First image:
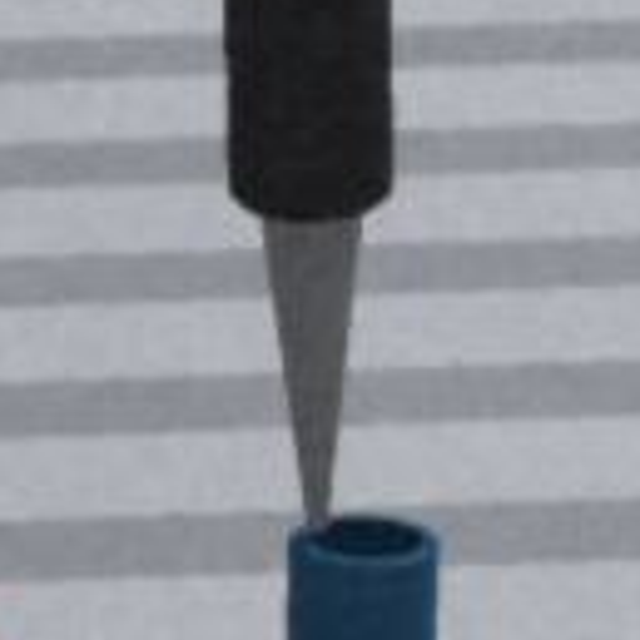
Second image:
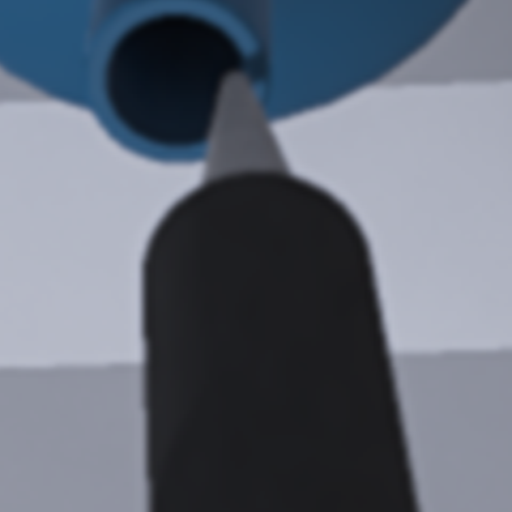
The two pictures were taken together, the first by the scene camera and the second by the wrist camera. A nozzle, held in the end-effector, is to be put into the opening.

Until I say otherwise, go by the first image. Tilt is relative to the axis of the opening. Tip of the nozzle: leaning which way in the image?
Right
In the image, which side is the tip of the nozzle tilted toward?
Right
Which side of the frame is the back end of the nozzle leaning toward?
Left
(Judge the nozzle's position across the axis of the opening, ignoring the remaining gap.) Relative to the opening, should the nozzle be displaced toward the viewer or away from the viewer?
Away from the viewer
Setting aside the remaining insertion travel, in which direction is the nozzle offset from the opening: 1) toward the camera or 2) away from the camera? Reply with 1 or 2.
1
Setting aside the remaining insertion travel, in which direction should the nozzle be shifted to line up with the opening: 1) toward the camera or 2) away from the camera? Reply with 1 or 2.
2
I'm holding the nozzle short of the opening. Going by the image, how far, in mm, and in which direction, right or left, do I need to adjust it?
4 mm, right
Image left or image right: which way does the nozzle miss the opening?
Image left
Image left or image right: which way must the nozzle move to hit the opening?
Image right
